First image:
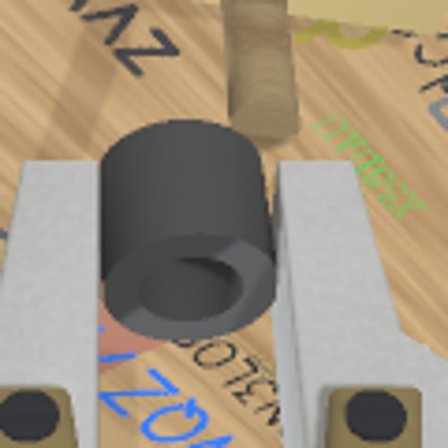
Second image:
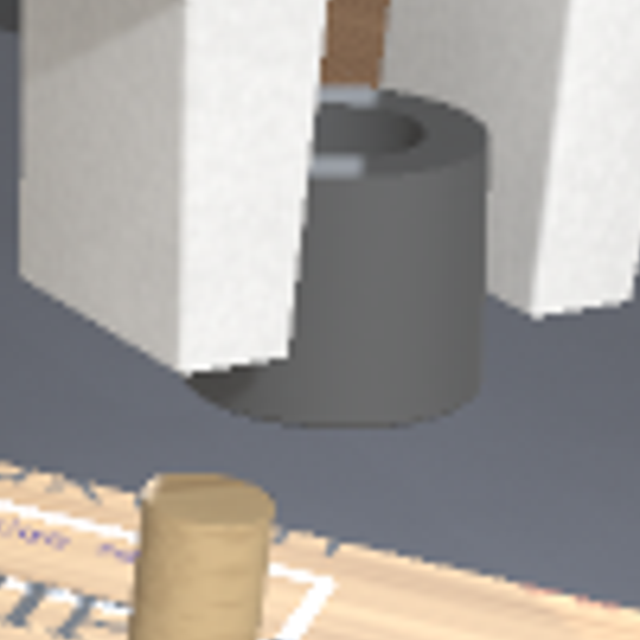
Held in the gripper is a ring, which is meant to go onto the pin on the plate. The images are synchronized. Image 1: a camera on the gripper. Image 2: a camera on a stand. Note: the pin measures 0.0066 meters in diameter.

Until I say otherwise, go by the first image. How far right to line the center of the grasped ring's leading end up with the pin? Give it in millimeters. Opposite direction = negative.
8.1

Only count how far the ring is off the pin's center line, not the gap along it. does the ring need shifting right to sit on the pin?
yes

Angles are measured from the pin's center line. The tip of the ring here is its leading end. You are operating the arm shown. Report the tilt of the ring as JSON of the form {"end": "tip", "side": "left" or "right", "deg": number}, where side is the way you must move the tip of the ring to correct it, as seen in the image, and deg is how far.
{"end": "tip", "side": "right", "deg": 3}

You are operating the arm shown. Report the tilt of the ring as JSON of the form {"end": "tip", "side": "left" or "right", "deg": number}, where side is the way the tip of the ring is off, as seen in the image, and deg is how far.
{"end": "tip", "side": "left", "deg": 3}

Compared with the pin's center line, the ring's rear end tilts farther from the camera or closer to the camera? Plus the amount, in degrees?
Farther, 5 degrees

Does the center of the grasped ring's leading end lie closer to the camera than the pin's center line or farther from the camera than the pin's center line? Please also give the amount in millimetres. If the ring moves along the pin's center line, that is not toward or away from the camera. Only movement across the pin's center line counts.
Farther, 0.6 mm

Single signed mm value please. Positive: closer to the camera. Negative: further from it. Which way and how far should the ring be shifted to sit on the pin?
0.6
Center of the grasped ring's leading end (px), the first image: (179, 173)
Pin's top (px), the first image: (264, 126)
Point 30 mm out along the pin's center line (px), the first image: (288, 381)
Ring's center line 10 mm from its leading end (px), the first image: (188, 260)
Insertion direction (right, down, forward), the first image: [0.00, -0.69, 0.72]
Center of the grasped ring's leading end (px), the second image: (329, 377)
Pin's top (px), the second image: (209, 498)
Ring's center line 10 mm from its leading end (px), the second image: (333, 191)
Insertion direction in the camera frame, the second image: [-0.06, 0.96, 0.26]
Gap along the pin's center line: 4.9 mm
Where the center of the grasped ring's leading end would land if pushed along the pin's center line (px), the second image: (318, 466)
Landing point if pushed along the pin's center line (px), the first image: (177, 136)
